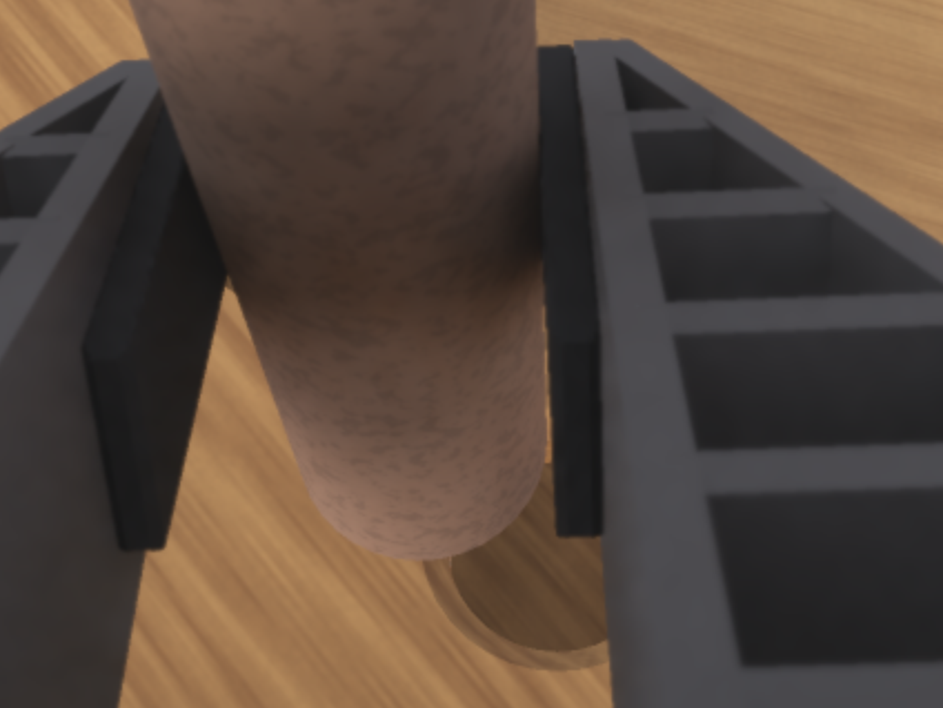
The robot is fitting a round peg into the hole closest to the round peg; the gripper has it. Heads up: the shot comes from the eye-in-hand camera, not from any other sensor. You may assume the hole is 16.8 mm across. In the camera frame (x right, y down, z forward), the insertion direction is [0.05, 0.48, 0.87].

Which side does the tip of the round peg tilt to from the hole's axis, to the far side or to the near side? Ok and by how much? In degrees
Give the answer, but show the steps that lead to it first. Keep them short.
If it were straight, the round peg would be seen about 22° from end-on
It's seen about 22° from end-on
Its back end leans 22 - 22 = 0°
=> 0 degrees

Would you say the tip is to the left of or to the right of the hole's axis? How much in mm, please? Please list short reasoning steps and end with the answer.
Tip at [422, 439], hole at [555, 535]
Gap along the axis ≈ 21.5 mm
Pushed straight in, it lands at [441, 542]
Its miss has a component of 114.4 px left
Scale that way ≈ 13.13 px/mm
Offset = 114.4 / 13.13 = 8.7 mm
=> Left, 8.7 mm
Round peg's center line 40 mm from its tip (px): [362, 126]
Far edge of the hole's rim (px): [543, 432]
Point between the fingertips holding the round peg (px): [381, 140]
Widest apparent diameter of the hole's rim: 220 px
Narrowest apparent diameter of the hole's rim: 211 px
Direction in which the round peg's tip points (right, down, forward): [0.05, 0.48, 0.87]
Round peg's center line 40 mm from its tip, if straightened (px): [362, 126]
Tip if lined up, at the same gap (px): [554, 430]
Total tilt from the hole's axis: 0 degrees
